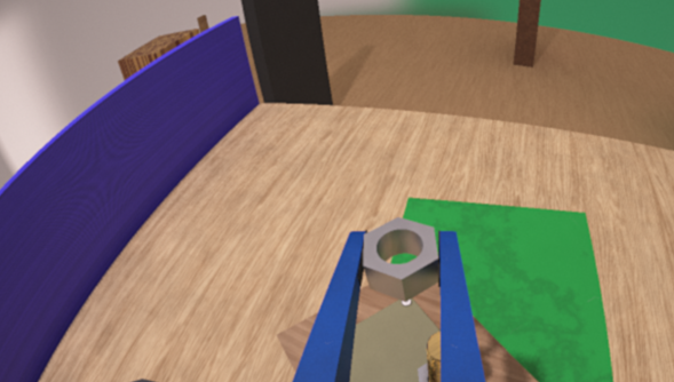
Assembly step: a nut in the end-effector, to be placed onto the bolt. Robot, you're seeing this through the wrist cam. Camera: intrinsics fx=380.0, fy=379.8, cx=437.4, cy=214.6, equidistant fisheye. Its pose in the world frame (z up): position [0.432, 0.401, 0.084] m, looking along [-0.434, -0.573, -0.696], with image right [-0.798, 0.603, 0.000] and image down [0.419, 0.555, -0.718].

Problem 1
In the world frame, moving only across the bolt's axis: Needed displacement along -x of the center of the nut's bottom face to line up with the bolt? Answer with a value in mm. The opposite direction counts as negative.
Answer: 5.3
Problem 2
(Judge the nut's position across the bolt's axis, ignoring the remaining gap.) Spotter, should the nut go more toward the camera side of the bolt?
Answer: Yes
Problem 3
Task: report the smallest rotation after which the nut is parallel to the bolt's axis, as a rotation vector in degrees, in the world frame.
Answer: [-2, -1, 0]
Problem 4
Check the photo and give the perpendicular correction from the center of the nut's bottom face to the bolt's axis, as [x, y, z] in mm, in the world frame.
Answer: [-5.3, 19.1, 0.0]
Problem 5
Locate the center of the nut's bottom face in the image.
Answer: (403, 270)
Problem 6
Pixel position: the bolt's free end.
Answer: (444, 345)
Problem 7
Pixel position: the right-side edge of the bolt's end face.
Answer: (460, 344)
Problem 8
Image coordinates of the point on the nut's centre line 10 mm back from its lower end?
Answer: (400, 252)
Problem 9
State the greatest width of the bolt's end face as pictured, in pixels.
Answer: 33
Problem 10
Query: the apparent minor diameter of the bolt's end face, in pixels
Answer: 29
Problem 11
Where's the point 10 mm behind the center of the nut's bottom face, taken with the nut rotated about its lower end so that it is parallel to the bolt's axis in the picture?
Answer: (401, 252)
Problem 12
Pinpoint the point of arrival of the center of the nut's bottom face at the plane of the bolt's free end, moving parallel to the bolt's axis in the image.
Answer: (409, 322)
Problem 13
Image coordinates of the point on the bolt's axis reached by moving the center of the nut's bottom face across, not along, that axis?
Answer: (445, 296)
